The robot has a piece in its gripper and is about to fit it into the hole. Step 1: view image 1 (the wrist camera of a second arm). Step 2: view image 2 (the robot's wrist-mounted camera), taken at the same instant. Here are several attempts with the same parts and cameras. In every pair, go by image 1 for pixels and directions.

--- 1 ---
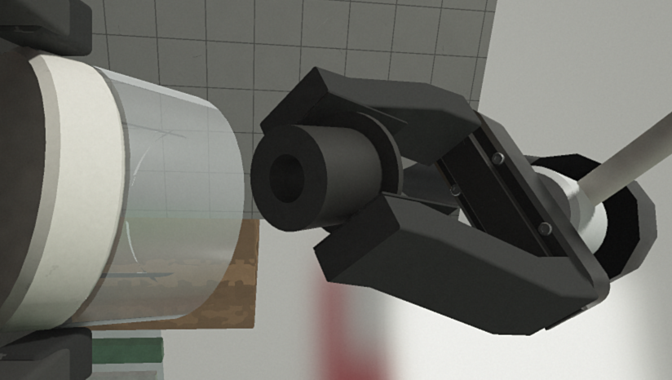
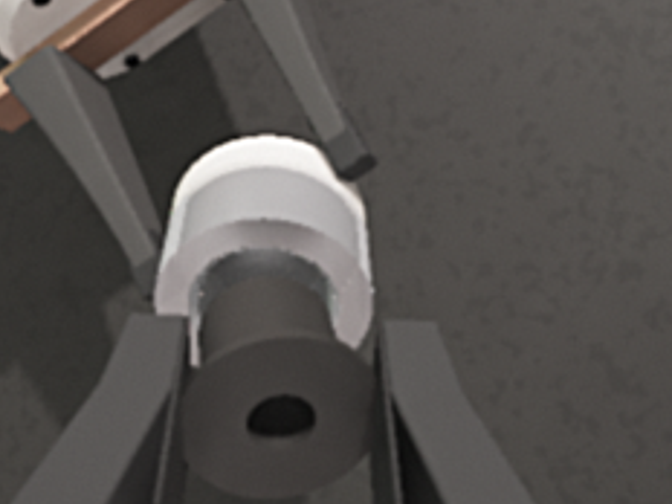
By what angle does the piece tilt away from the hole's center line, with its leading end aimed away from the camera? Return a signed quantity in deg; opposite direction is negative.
-1
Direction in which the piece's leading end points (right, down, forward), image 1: [-0.62, 0.05, -0.78]

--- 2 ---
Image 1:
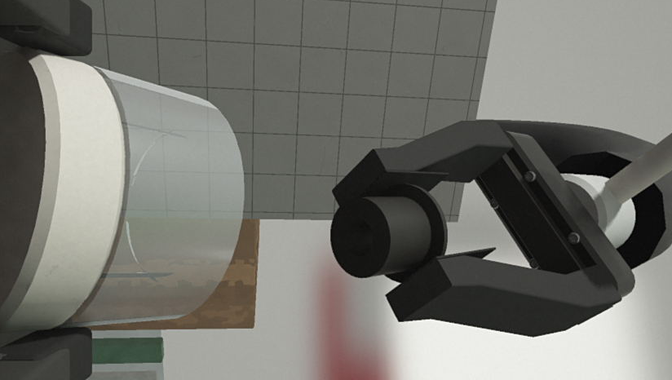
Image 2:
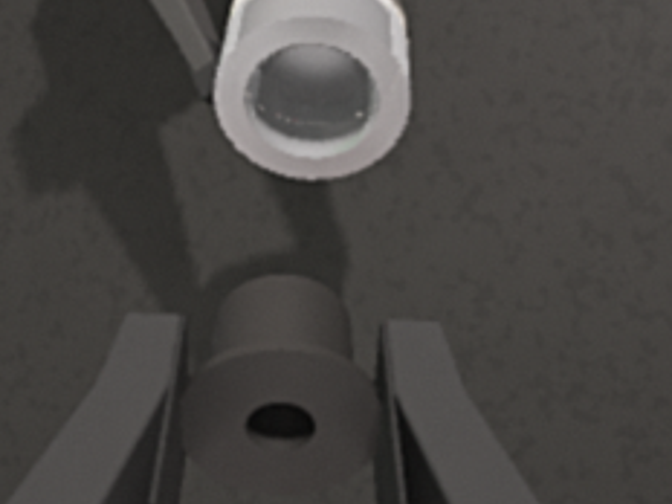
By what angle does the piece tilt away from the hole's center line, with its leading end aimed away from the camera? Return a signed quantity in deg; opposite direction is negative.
4
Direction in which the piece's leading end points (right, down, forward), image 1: [-0.68, -0.01, -0.73]
